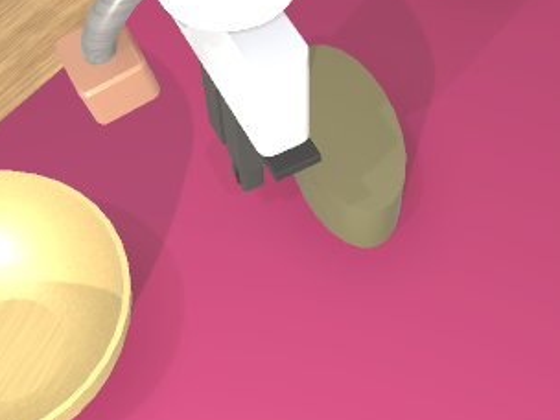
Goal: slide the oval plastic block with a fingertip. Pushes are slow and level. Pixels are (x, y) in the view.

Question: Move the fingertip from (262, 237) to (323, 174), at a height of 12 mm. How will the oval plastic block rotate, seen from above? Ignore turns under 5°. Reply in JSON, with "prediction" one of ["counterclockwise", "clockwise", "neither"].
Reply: {"prediction": "neither"}
